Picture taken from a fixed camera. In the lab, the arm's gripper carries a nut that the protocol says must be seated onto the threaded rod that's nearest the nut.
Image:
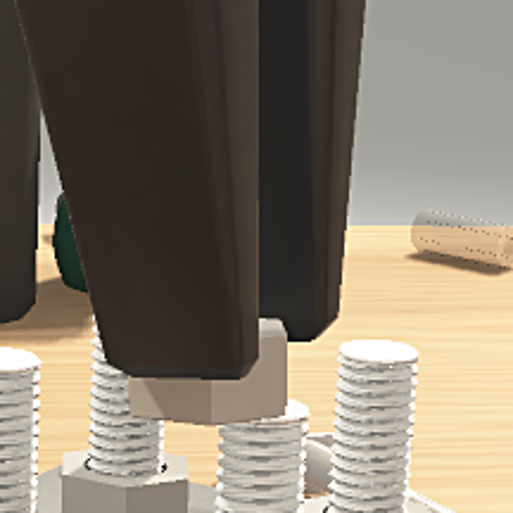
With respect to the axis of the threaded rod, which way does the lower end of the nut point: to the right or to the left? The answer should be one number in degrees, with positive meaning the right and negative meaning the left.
3
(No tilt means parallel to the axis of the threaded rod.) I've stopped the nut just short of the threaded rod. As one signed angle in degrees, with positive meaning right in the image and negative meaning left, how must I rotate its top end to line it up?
3°
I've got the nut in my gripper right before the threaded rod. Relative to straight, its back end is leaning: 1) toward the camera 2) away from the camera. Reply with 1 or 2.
2
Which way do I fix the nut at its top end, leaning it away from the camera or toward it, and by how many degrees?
Toward the camera, 4°
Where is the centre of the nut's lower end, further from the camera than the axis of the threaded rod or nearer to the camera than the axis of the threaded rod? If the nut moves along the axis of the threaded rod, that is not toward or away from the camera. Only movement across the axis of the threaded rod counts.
nearer
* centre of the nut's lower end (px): [206, 408]
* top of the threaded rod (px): [264, 406]
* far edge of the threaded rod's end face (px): [264, 394]
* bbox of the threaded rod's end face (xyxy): [220, 394, 309, 418]
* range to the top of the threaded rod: 24.8 cm
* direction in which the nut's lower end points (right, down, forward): [-0.01, 0.97, 0.23]
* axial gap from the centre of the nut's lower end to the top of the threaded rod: 0.0016 m
